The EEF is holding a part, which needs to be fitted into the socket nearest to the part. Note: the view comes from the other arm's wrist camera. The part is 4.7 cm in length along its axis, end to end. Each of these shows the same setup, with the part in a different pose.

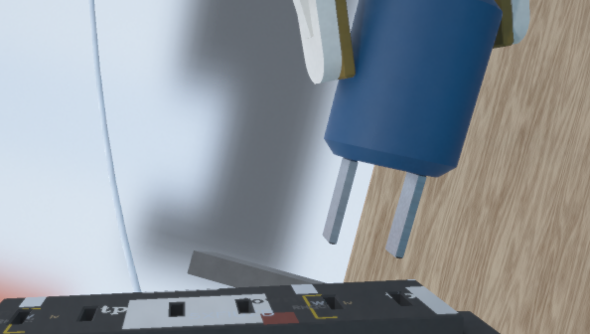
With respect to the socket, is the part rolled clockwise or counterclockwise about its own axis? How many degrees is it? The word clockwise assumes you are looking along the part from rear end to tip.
clockwise, 2.7 degrees
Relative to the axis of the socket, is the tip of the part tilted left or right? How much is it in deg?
left, 13.7 degrees
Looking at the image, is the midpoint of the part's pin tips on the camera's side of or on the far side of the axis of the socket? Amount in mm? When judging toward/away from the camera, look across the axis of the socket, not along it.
far side, 4.5 mm
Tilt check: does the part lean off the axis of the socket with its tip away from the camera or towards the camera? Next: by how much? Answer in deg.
towards, 4.8 degrees
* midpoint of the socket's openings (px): x=367, y=300

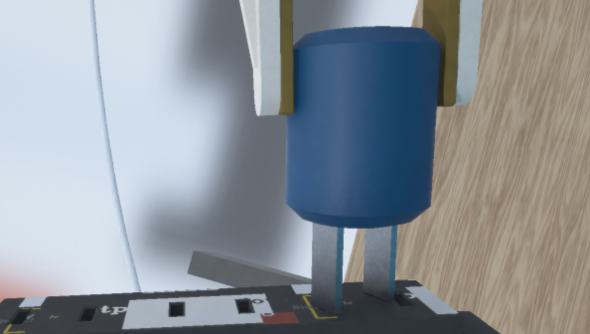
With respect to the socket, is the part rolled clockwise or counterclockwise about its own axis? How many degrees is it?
counterclockwise, 27.5 degrees
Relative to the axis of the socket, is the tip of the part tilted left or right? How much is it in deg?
left, 1.2 degrees
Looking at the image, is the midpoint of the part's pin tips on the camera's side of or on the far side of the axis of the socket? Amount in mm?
camera's side, 3.2 mm
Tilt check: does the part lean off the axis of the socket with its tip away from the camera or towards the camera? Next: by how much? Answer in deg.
towards, 0.4 degrees
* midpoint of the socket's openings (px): x=367, y=300

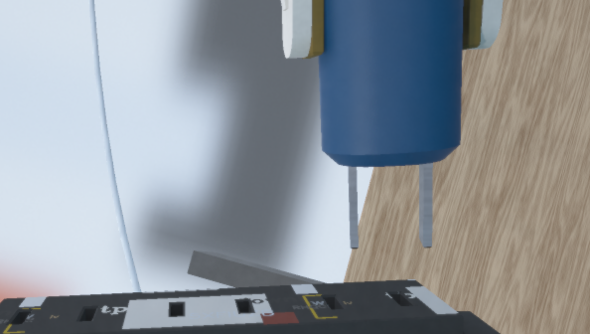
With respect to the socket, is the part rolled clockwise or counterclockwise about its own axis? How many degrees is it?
clockwise, 15.4 degrees
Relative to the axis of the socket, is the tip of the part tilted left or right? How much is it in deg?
right, 1.9 degrees
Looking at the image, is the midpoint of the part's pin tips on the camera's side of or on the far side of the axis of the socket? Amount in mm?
far side, 4.3 mm
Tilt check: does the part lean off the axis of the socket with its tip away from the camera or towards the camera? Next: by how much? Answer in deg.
away, 2.2 degrees
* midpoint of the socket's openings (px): x=367, y=300

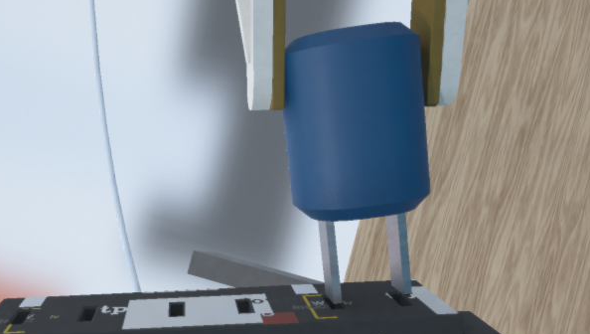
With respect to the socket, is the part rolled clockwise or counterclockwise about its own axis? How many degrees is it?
0.0 degrees
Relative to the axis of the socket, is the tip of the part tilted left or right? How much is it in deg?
right, 5.8 degrees
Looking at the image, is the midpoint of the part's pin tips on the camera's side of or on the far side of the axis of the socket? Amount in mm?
camera's side, 0.1 mm
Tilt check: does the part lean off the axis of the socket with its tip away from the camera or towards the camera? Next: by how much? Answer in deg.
towards, 1.1 degrees
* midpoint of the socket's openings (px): x=367, y=300

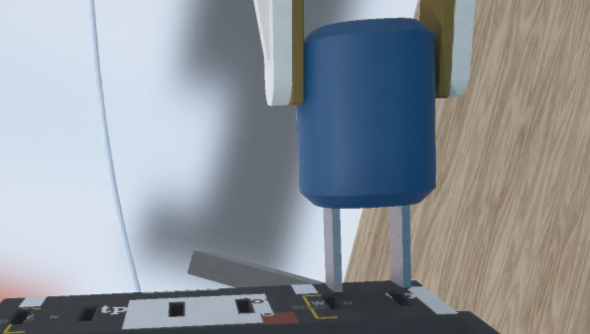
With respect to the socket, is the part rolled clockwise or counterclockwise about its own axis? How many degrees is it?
counterclockwise, 0.8 degrees
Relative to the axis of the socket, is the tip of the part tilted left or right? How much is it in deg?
right, 2.2 degrees
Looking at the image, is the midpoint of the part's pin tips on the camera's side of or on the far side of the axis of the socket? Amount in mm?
far side, 1.7 mm
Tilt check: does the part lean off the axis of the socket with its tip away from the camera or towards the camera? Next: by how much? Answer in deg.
towards, 4.4 degrees
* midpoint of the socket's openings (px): x=367, y=300

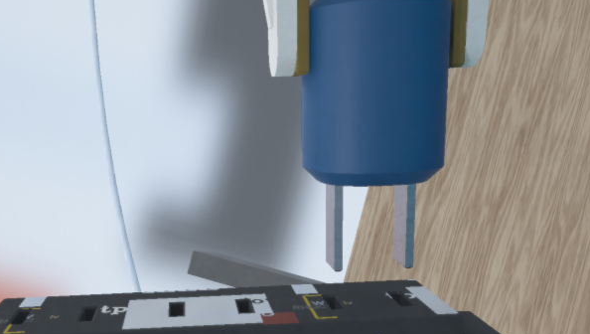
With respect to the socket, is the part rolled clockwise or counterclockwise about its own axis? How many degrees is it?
0.0 degrees
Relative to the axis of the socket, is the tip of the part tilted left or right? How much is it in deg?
0.0 degrees
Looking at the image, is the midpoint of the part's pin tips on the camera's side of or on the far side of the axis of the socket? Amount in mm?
0.0 mm
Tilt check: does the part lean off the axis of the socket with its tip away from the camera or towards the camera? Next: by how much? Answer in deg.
0.0 degrees
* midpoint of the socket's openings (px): x=367, y=300

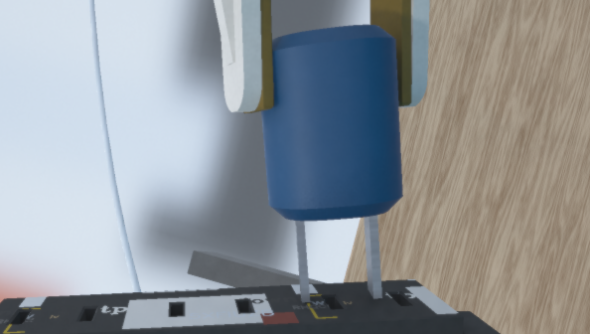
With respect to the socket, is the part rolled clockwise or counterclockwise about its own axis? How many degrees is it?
clockwise, 8.6 degrees
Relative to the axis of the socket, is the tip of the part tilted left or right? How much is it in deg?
right, 4.0 degrees
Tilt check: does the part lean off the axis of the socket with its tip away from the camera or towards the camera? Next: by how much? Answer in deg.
towards, 2.4 degrees
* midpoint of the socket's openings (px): x=367, y=300

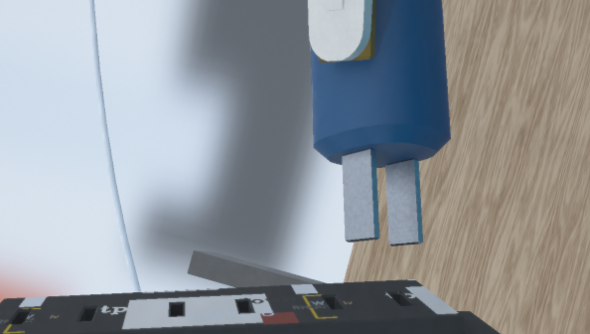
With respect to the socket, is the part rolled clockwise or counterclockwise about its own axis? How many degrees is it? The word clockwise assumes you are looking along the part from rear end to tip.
counterclockwise, 34.8 degrees
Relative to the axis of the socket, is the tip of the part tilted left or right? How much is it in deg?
right, 3.5 degrees
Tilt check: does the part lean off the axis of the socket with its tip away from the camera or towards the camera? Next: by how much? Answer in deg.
towards, 19.6 degrees
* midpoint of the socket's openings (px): x=367, y=300
